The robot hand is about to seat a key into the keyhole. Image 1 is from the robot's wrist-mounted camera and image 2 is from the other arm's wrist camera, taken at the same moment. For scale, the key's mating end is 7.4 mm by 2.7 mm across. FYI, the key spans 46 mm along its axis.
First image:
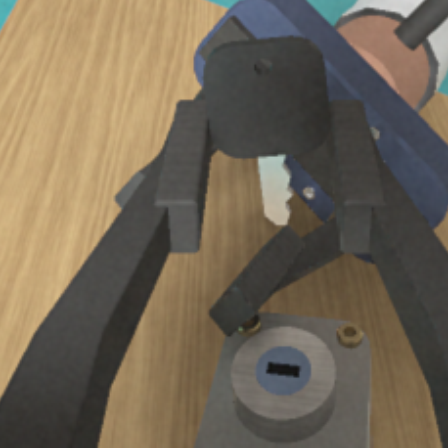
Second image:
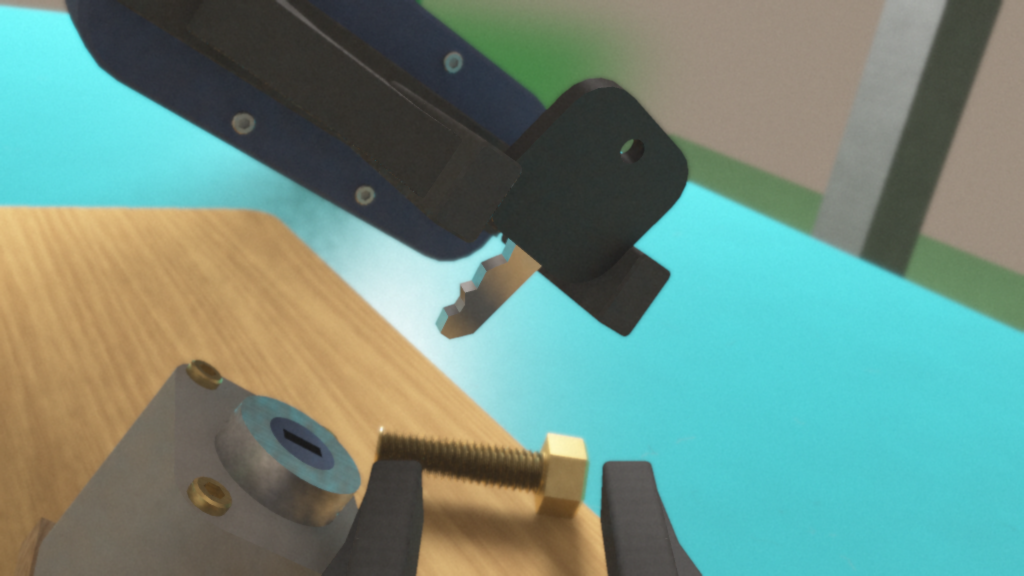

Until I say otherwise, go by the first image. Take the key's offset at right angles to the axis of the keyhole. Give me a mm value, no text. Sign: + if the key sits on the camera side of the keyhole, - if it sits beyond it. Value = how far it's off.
-12.4
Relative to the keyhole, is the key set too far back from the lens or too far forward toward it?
Too far back from the lens, 12.4 mm.
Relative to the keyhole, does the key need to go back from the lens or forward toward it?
Forward toward the lens, 12.4 mm.
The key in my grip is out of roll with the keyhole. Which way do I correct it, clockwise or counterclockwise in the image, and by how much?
Clockwise, by 10°.
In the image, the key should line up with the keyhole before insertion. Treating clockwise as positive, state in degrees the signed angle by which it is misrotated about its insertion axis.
-10°
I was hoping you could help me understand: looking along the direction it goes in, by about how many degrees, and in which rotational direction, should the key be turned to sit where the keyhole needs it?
10° clockwise
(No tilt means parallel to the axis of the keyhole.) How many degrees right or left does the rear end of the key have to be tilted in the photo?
3° right.
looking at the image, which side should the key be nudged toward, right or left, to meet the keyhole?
left
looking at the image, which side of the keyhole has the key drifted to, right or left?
right
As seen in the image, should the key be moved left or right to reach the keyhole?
Left
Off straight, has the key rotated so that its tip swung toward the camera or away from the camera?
Toward the camera
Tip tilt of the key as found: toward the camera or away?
As found, the tip is tilted 5° toward the camera.
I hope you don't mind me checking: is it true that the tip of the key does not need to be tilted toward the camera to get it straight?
Yes
